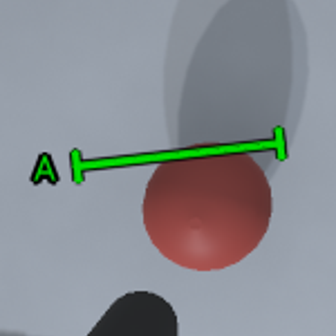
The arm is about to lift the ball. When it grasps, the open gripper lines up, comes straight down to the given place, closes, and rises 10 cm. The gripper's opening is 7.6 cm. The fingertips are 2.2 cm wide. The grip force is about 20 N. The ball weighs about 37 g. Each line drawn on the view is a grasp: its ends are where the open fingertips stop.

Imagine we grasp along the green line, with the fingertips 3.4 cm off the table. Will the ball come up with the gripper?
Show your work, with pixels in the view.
Open fingertips: [76, 166] and [280, 143]
Way in: clear.
The fingers overlap it by 1.1 cm from their tips.
They meet a corner or a slope.
That's too steep for friction to hold.
Answer: No.
